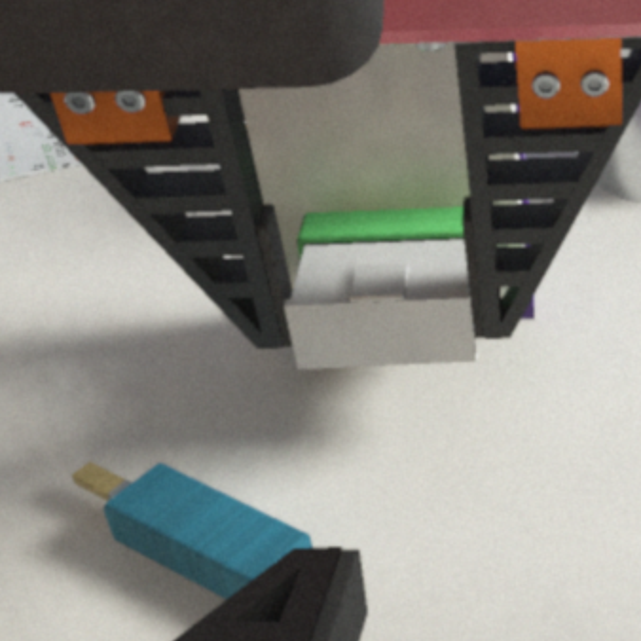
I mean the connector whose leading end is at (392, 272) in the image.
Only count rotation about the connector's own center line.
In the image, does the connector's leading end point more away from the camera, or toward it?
Away
